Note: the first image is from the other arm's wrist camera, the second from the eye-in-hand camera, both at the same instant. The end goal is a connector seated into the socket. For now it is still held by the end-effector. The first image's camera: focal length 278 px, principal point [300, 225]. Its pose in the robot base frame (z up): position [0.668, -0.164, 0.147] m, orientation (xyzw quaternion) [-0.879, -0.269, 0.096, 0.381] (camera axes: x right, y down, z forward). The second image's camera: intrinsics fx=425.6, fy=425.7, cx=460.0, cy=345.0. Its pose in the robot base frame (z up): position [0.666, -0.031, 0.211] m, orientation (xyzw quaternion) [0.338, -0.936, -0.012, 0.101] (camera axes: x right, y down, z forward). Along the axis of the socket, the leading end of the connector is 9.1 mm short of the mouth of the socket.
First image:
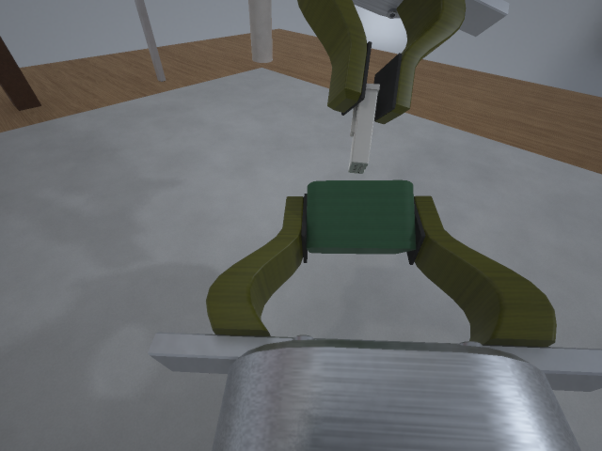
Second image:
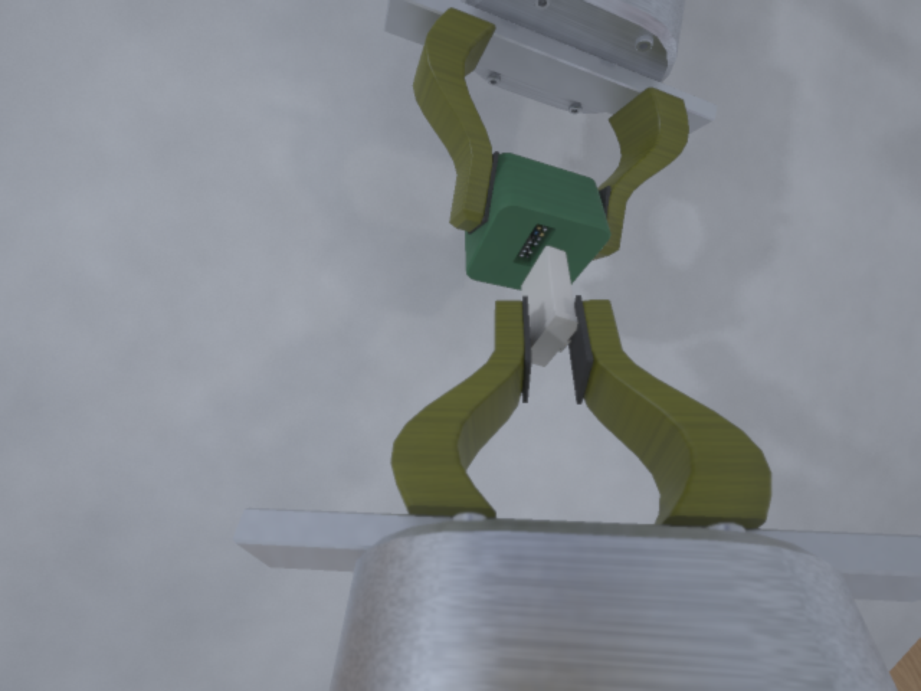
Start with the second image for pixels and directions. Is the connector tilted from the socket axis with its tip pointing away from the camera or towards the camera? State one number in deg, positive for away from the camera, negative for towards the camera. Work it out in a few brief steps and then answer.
Tip at [542, 270]
20 mm back along its center line: [547, 316]
If it were straight, that would be at [551, 323]
The difference has a component of 7.2 px towards the camera
At about 2.08 px/mm, that's 7.2 / 2.08 = 3.5 mm
Its back end leans asin(3.5 / 20) = 10° that way, so its tip points away from the camera
So: 10
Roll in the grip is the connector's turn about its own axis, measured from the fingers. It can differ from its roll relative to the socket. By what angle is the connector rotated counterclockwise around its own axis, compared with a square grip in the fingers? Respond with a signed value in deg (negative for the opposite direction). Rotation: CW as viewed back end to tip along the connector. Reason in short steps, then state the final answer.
Across its tip, its midline runs from [532, 266] to [552, 273]
Square in the fingers, that would run from [531, 270] to [553, 269]
So it's rolled about 23° clockwise
So: -23
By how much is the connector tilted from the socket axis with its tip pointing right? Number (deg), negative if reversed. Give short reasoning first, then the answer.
Tip at [542, 270]
20 mm back along its center line: [547, 316]
If it were straight, that would be at [551, 323]
The difference has a component of 2.8 px left
At about 3.72 px/mm, that's 2.8 / 3.72 = 0.8 mm
Its back end leans asin(0.8 / 20) = 2° that way, so its tip points right
So: 2
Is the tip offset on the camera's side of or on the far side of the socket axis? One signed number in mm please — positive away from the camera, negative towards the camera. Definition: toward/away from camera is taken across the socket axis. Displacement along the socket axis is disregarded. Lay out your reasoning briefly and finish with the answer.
The second image: tip at [542, 270], socket at [533, 246]
The first image: tip at [357, 168], socket at [363, 190]
Let g be the gap along the axis, d the offset away from the second image's camera, and s the offset to the right in the second image
s ≈ 1.6 mm
In the second image it looks 7.4 mm out along the axis: 0.71 g + 0.7 d - 0.01 s = 7.4
In the first image it looks 8.8 mm out along the axis: 0.96 g - 0.21 d + 0.18 s = 8.8
Solving: g = 9.2 mm, d = 1.3 mm
So: 1.3
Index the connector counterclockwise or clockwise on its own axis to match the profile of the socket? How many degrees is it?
counterclockwise, 1 degree
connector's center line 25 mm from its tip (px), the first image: [365, 107]
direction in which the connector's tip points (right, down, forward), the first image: [-0.13, 0.99, -0.02]
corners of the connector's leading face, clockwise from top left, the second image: [546, 244], [566, 251], [539, 292], [520, 286]
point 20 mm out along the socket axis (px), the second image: [541, 296]
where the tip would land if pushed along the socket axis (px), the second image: [539, 248]
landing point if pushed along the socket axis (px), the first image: [357, 190]
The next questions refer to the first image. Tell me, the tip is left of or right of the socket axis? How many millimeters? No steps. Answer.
left, 2.0 mm
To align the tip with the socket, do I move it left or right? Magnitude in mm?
right, 2.0 mm
